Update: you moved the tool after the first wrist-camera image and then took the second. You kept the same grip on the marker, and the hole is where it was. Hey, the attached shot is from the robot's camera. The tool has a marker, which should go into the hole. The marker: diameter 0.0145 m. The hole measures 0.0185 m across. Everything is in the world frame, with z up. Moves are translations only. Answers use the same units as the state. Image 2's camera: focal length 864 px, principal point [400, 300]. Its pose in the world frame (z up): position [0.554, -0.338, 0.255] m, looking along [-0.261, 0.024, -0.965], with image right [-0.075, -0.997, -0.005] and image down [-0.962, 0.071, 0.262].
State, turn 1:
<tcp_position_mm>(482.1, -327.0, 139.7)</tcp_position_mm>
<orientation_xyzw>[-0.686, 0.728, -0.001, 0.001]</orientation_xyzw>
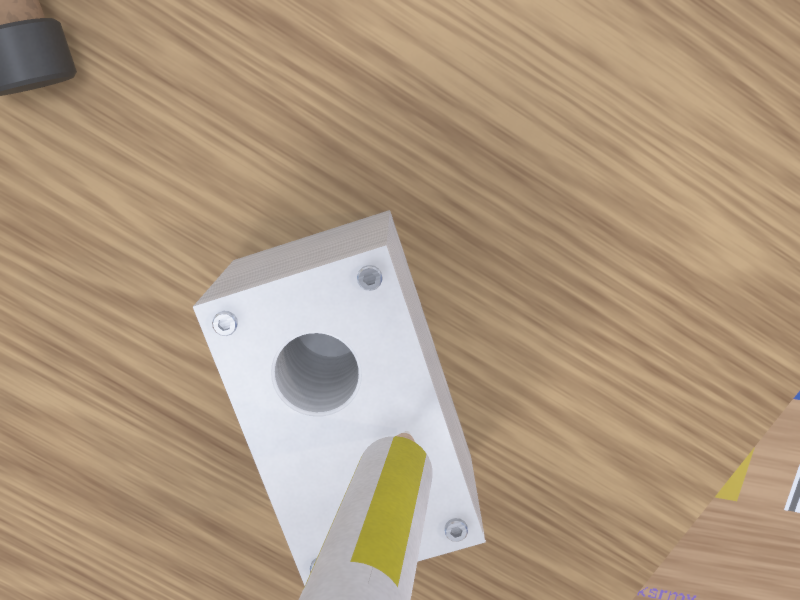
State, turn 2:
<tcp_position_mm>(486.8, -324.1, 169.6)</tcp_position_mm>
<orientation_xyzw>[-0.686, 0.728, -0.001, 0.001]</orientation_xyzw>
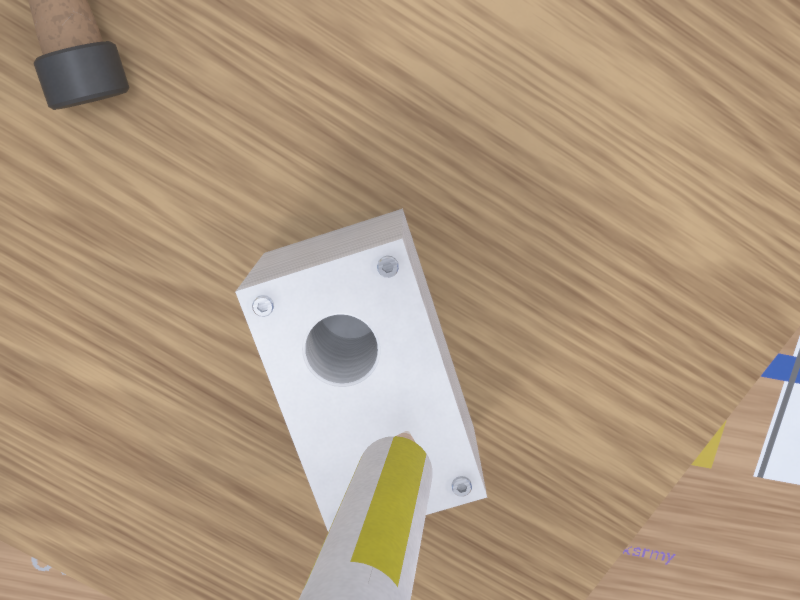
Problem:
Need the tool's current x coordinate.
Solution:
486.8 mm
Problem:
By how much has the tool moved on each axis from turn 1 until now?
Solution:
(4.7, 2.9, 29.9)
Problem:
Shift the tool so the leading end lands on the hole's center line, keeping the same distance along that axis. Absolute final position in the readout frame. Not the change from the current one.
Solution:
(496.7, -308.2, 169.6)
